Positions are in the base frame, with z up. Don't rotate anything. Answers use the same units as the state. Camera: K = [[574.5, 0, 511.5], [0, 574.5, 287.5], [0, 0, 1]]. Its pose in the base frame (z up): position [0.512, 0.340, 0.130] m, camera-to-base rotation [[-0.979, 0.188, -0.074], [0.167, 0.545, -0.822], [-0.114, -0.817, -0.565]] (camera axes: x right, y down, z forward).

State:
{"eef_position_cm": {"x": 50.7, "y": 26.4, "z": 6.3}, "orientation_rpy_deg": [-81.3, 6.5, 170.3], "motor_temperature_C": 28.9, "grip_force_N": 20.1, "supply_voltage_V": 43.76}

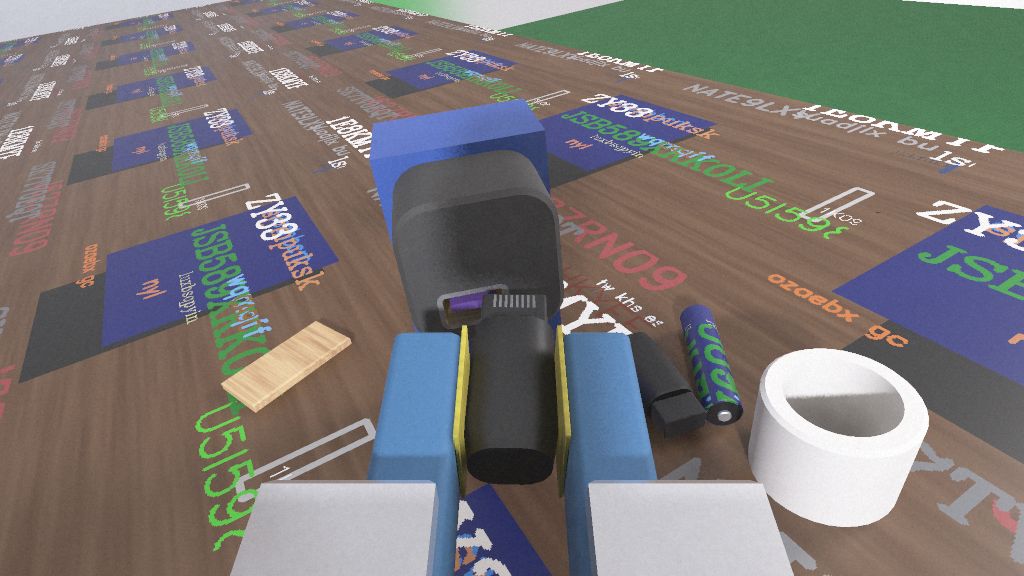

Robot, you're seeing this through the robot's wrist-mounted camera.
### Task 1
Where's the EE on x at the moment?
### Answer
50.7

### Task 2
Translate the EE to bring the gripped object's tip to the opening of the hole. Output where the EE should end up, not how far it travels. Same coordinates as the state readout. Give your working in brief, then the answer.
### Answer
Now at {"x": 50.7, "y": 26.4, "z": 6.3}
Move by {"x": 0.8, "y": -0.6, "z": -0.2}
x: 50.7 + 0.8 = 51.5
y: 26.4 - 0.6 = 25.8
z: 6.3 - 0.2 = 6.1
Answer: {"x": 51.5, "y": 25.8, "z": 6.1}
